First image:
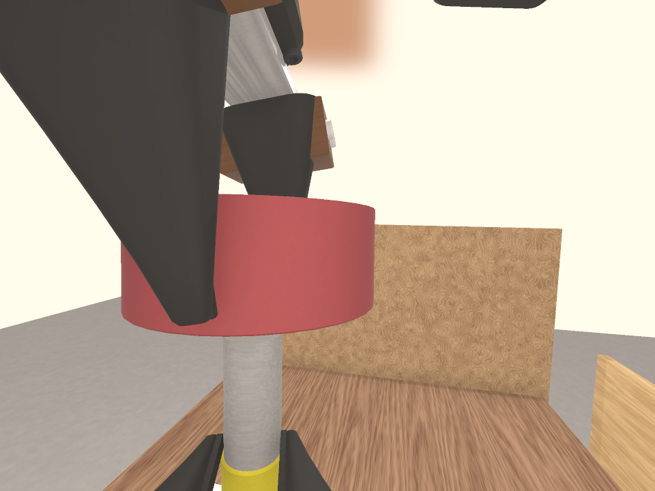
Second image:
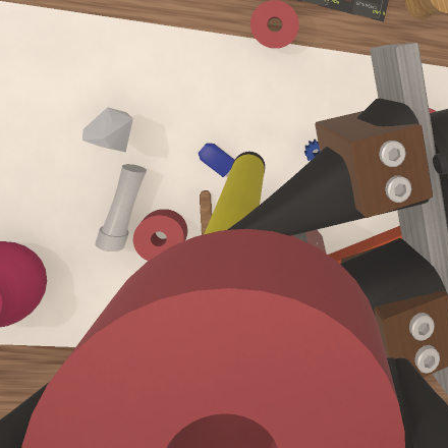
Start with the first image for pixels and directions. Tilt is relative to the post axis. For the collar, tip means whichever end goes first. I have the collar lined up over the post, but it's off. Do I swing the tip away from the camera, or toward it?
Away from the camera.

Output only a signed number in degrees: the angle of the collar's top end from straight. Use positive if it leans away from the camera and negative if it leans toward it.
3

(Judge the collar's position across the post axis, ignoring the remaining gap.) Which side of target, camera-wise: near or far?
Near.

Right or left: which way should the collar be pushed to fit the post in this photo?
It should be pushed to the left.

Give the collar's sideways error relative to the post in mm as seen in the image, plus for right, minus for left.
+1.0 mm

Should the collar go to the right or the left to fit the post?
It should go to the left.
